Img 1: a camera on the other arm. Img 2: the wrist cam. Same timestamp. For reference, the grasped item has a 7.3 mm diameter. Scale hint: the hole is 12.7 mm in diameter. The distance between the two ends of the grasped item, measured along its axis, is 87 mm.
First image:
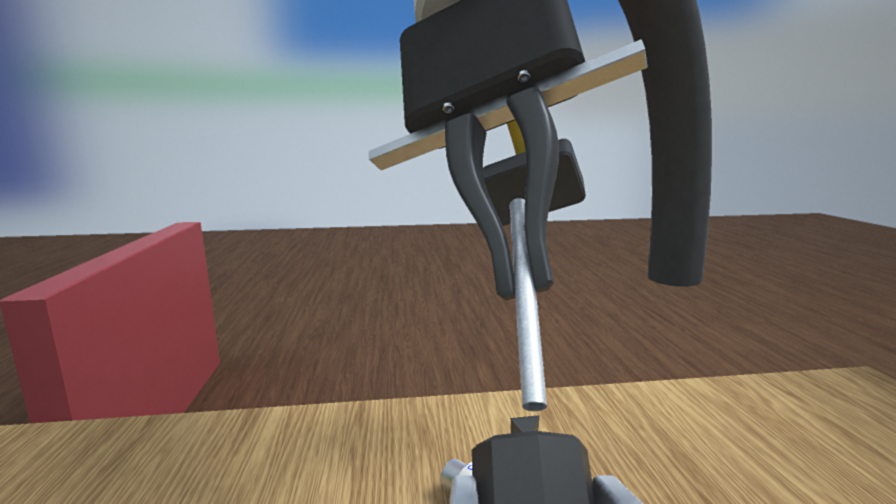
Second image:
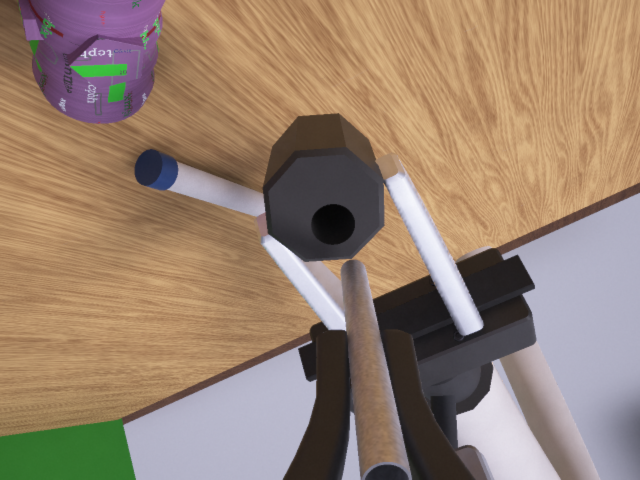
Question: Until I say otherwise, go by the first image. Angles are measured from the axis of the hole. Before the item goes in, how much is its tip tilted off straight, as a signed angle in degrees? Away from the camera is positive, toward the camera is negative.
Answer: -7°
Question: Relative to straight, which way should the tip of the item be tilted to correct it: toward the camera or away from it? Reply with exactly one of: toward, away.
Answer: away
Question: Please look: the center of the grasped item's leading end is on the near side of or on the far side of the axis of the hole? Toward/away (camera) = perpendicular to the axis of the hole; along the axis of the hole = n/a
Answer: near side
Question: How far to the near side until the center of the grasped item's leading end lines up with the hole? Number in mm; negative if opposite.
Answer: -12.9
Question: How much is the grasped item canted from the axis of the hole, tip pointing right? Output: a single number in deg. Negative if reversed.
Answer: -1
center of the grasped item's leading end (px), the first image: [534, 406]
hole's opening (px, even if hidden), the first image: [531, 440]
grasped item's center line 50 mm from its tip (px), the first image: [523, 274]
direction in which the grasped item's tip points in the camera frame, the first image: [-0.04, 0.76, -0.65]
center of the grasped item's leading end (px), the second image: [353, 271]
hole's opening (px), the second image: [333, 224]
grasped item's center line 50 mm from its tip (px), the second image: [366, 357]
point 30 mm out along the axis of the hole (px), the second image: [337, 272]
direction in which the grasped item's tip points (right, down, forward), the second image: [0.00, -0.29, 0.96]
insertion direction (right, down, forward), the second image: [-0.01, -0.41, 0.91]
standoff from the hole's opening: 6.5 mm
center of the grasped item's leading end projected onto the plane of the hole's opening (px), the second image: [351, 261]
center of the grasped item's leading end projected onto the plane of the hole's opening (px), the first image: [536, 429]
